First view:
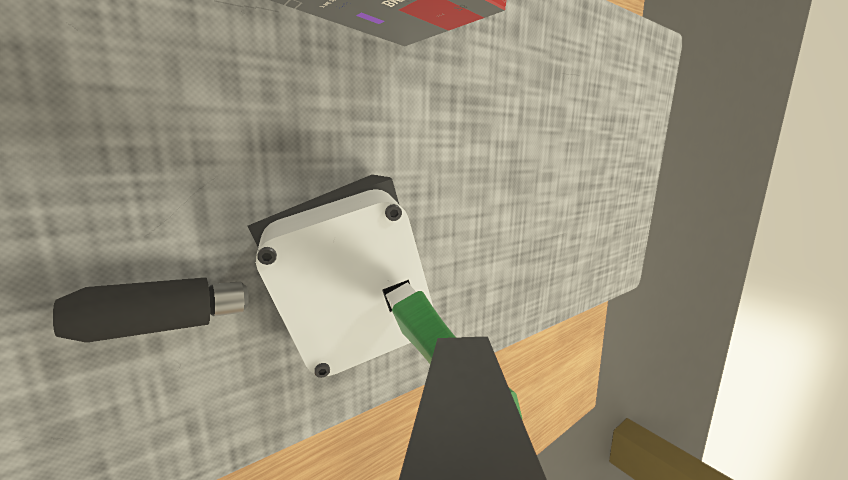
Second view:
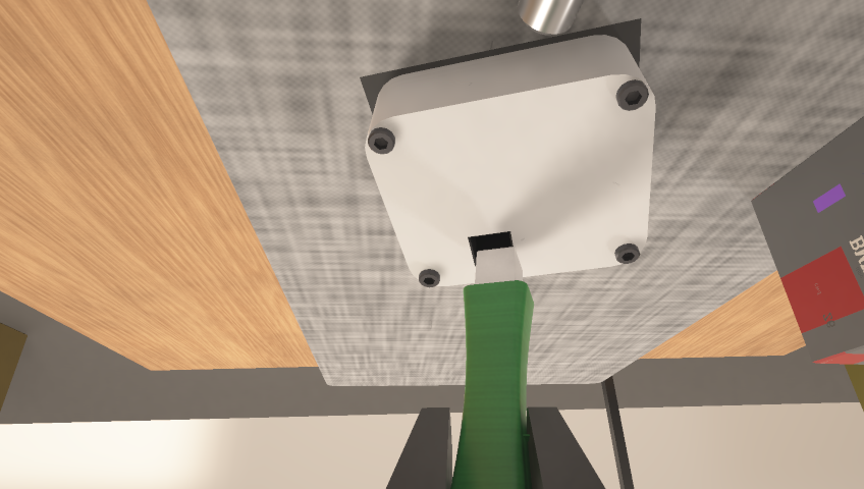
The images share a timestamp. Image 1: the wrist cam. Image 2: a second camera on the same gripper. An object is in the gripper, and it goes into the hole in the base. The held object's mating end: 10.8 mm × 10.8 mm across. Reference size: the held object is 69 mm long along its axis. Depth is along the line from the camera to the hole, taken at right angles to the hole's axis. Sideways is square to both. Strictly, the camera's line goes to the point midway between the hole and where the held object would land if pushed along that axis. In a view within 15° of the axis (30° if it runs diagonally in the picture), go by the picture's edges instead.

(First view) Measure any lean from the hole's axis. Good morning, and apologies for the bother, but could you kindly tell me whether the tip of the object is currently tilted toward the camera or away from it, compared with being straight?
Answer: Toward
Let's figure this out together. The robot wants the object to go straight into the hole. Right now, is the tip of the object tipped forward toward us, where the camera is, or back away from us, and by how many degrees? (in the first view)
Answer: Forward toward us, 6.2 degrees.
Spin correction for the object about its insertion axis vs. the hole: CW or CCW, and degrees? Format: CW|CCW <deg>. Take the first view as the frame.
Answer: CW 5.1
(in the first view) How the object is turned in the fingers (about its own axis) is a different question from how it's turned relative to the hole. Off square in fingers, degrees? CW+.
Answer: -14.6°
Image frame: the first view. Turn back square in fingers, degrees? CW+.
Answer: +14.6°
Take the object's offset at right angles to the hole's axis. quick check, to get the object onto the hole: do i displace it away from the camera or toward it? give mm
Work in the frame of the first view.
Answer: away from the camera, 2.1 mm
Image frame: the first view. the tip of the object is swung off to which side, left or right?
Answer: left
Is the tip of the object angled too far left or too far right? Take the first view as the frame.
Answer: Too far left
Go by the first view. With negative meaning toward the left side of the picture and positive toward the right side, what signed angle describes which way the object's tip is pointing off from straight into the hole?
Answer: -7.1°
